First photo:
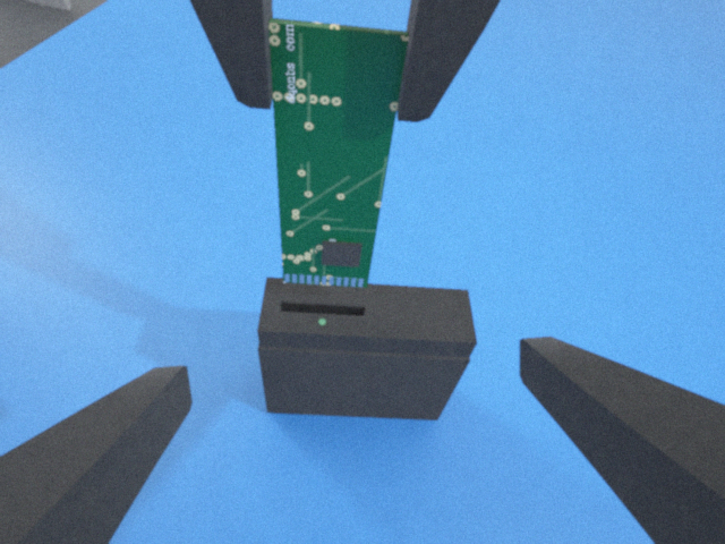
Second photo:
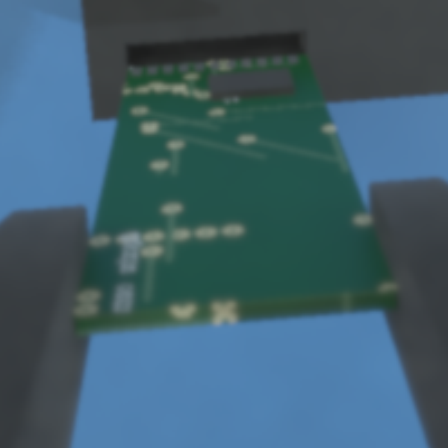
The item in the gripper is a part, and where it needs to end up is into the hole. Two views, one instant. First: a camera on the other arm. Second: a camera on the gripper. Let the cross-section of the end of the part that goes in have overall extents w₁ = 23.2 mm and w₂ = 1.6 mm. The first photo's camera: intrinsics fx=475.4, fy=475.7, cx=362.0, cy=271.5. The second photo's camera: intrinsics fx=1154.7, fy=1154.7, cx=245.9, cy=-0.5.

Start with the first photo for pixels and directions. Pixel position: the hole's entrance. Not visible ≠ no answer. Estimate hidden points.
(323,308)
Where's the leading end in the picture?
(325,283)
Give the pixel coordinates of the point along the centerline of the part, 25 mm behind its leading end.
(329,218)
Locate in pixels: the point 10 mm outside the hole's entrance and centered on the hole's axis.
(324,287)
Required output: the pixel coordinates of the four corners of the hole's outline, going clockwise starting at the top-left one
(281,301), (365,306), (365,315), (280,310)
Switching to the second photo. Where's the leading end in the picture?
(218,67)
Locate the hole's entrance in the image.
(215,50)
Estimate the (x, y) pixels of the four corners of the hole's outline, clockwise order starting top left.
(125,46), (303,32), (304,55), (127,68)
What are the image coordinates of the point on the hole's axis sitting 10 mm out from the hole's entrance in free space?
(216,68)
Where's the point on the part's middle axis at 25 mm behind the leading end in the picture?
(222,125)
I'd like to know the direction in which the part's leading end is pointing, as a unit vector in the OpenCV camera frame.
[-0.04, -0.20, 0.98]
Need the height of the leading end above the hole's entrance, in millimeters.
11.4
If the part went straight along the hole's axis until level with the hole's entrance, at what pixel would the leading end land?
(216,46)
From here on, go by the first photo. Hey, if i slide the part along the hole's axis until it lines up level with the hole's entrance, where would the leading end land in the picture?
(324,307)
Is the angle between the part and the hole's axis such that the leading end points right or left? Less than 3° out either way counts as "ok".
ok
